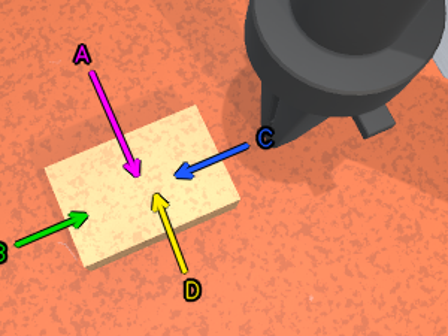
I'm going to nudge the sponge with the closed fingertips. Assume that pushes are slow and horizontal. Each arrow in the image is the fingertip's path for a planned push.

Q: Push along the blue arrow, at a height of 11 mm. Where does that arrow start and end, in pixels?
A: From (246, 145) to (177, 175)

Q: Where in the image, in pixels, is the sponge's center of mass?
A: (142, 188)

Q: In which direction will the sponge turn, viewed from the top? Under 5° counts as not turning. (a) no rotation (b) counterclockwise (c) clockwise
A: a
